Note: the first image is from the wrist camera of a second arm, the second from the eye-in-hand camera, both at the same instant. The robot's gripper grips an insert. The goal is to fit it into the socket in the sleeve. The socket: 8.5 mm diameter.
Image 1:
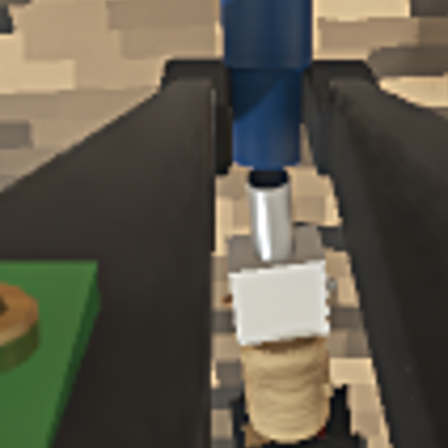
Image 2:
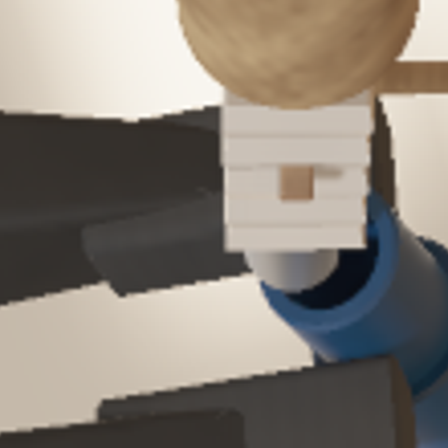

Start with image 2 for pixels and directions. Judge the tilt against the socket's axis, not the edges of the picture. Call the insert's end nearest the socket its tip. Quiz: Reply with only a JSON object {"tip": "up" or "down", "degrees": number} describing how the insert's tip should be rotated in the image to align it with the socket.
{"tip": "up", "degrees": 7}
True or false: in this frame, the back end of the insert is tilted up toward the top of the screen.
True
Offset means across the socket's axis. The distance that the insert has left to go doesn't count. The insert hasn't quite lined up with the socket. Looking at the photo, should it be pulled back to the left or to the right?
It should be pulled back to the right.
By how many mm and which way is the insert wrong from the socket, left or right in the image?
2.0 mm left
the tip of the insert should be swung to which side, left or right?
right
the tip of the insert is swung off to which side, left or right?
left
